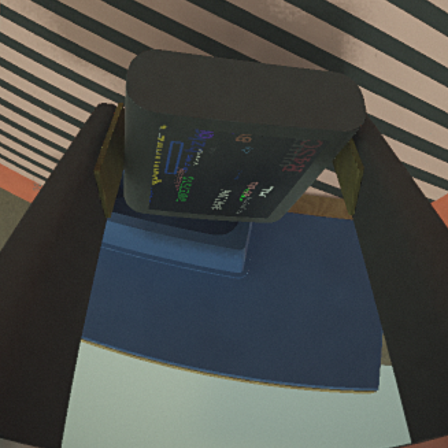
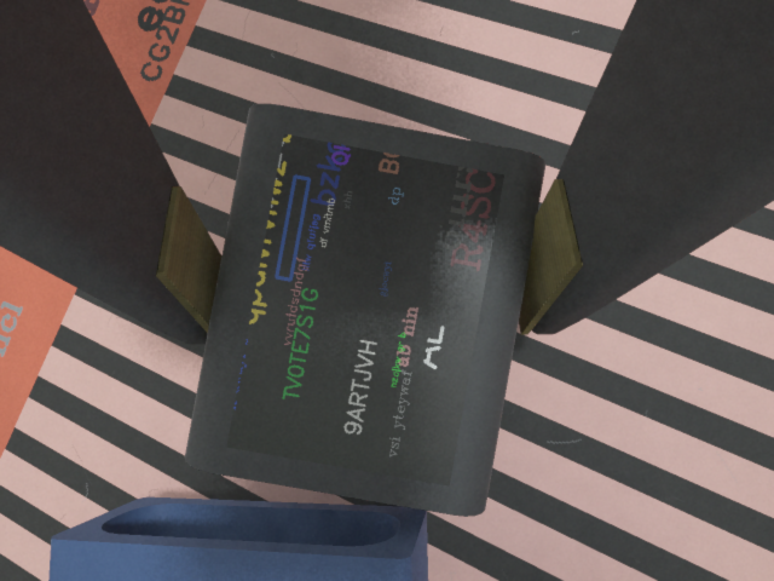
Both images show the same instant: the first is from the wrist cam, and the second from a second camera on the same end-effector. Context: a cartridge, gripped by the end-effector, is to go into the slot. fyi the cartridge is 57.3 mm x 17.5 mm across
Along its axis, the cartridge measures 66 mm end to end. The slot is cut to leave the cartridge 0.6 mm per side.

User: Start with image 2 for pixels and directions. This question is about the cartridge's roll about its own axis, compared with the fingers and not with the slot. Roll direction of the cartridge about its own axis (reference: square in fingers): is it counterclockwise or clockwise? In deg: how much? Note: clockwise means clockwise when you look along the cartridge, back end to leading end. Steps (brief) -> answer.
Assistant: Across its leading end, its midline runs from (190, 451) to (482, 502)
Square in the fingers, that would run from (189, 451) to (482, 501)
So it's rolled about 1° clockwise
Answer: 1° clockwise
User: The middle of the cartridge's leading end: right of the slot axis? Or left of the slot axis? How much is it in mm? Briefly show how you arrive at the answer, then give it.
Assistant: Leading end at (337, 476), slot at (250, 522)
Gap along the axis ≈ 8.7 mm
Pushed straight in, it lands at (337, 523)
Its miss has a component of 87.3 px right
Scale that way ≈ 5.28 px/mm
Offset = 87.3 / 5.28 = 16.5 mm
Answer: 16.5 mm right
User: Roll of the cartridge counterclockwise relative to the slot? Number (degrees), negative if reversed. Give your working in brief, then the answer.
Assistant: Across its leading end, its midline runs from (190, 451) to (482, 502)
Matched to the slot, that would run from (204, 442) to (486, 515)
So it's rolled about 12° counterclockwise
Answer: +12
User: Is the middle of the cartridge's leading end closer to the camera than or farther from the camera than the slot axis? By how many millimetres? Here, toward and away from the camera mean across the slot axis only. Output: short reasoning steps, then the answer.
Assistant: Image 2: leading end at (337, 476), slot at (250, 522)
Image 1: leading end at (207, 196), slot at (161, 200)
Let g be the gap along the axis, d the offset away from image 2's camera, and s the offset to the right in image 2
s ≈ 16.5 mm
In image 2 it looks 6.4 mm out along the axis: 0.96 g + 0.29 d - 0.02 s = 6.4
In image 1 it looks -2.2 mm out along the axis: 0.48 g + 0.87 d - 0.12 s = -2.2
Solving: g = 8.5 mm, d = -4.9 mm
Answer: 4.9 mm closer
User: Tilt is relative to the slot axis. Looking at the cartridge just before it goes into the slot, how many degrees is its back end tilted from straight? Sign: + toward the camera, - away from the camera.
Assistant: +8°
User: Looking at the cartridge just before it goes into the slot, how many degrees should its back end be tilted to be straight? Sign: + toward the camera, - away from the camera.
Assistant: -8°
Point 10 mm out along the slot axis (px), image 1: (158, 187)
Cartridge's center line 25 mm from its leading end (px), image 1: (219, 166)
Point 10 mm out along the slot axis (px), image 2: (251, 469)
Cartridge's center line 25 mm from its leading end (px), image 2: (360, 349)
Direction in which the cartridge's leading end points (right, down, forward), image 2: [-0.18, 0.98, -0.01]
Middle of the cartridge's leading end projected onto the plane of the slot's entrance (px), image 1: (207, 207)
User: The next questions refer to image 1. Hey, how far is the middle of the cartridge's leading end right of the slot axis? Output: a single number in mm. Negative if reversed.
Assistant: +16.3
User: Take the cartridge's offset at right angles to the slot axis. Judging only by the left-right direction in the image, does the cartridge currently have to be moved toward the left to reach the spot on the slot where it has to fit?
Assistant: Yes
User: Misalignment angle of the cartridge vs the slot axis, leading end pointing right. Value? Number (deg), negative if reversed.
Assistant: -10
